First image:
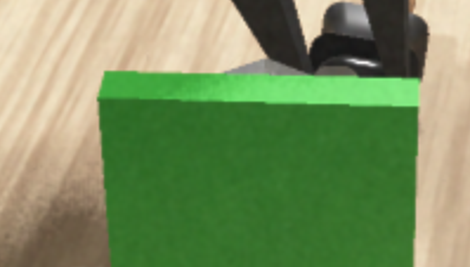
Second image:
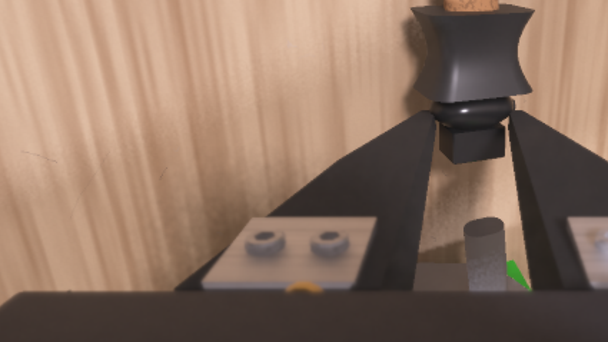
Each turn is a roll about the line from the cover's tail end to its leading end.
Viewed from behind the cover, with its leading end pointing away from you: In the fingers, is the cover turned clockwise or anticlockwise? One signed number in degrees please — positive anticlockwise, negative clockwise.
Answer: 22
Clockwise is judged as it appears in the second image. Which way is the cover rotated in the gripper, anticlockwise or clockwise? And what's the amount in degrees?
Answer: 22° anticlockwise
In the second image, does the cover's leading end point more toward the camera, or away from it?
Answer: away
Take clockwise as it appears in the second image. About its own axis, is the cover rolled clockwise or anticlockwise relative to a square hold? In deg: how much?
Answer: 22° anticlockwise
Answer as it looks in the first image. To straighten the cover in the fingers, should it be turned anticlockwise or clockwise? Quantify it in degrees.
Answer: 22° anticlockwise
